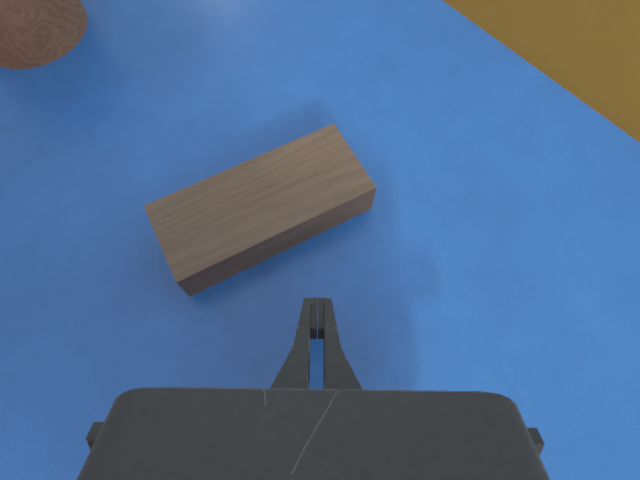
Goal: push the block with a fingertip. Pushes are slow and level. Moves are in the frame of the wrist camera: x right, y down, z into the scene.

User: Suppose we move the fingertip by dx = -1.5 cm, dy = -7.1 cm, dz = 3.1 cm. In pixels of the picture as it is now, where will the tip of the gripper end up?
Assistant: (286, 140)

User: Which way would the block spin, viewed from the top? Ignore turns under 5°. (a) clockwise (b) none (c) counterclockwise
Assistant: c

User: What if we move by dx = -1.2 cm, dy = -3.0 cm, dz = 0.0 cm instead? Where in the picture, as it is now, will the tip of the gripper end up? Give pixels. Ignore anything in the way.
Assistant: (287, 228)

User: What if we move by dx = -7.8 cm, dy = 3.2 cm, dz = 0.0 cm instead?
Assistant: (123, 382)

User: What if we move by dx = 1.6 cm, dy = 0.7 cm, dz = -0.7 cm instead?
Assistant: (360, 323)
